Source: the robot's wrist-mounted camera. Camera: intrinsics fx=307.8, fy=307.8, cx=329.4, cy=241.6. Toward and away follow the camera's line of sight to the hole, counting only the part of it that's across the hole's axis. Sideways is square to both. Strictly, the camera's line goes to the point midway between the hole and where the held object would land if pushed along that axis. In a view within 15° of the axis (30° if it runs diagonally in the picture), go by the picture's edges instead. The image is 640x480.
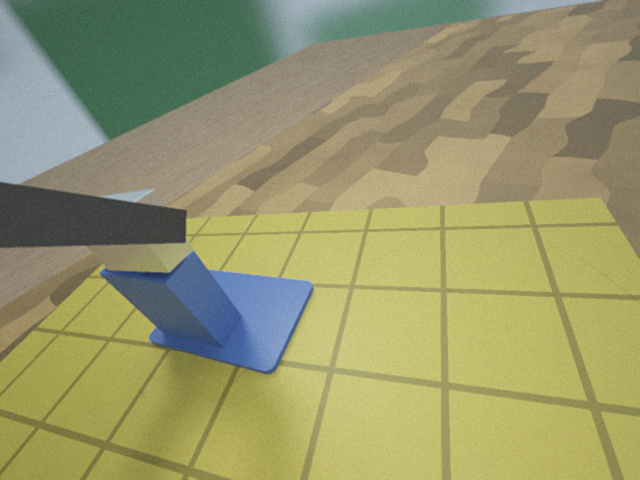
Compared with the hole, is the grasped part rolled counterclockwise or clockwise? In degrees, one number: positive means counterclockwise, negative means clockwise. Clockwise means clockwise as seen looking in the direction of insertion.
1
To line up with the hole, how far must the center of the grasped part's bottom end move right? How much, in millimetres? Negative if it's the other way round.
-1.8
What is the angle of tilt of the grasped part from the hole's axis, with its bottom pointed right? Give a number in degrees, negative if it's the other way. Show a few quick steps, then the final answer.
Bottom at (150, 259)
10 mm back along its center line: (133, 239)
If it were straight, that would be at (133, 240)
The difference has a component of 1.7 px right
At about 3.09 px/mm, that's 1.7 / 3.09 = 0.6 mm
Its upper end leans asin(0.6 / 10) = 3° that way, so its bottom points left
Answer: -3
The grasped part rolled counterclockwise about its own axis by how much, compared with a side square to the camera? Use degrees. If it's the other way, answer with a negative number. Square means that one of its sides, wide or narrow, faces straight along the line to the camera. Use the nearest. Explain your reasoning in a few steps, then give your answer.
Across its bottom, its midline runs from (136, 271) to (162, 249)
Square to the camera, that would run from (133, 269) to (166, 250)
So it's rolled about 27° counterclockwise
Answer: 27
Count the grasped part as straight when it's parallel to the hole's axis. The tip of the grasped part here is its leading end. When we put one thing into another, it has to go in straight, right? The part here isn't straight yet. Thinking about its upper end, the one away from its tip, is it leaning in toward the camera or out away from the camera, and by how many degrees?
Out away from the camera, 6 degrees.
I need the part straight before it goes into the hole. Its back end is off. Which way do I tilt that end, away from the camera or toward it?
Toward the camera.
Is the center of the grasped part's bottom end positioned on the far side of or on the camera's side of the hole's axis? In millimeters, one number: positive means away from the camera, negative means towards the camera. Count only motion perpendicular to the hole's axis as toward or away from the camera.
-6.1
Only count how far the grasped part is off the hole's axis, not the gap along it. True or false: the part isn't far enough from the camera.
True
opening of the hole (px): (145, 262)
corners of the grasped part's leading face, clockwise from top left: (108, 270), (134, 249), (193, 249), (169, 272)
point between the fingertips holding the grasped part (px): (138, 225)
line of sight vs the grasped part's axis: 68 degrees
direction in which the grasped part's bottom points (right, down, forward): [0.27, 0.79, 0.54]
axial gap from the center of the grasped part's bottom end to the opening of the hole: 2.9 mm
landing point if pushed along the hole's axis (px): (154, 265)
